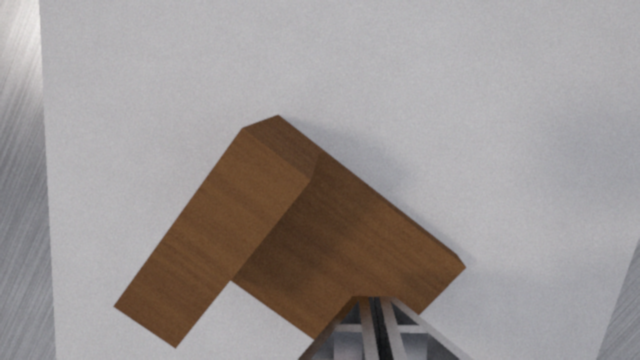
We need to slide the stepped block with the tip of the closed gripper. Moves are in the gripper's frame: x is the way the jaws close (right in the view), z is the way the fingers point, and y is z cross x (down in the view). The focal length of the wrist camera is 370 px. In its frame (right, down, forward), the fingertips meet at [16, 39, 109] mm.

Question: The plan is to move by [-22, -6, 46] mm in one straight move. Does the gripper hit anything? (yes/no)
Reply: yes

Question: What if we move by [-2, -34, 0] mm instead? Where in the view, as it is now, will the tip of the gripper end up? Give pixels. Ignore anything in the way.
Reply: [367, 204]

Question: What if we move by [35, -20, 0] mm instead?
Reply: [501, 249]
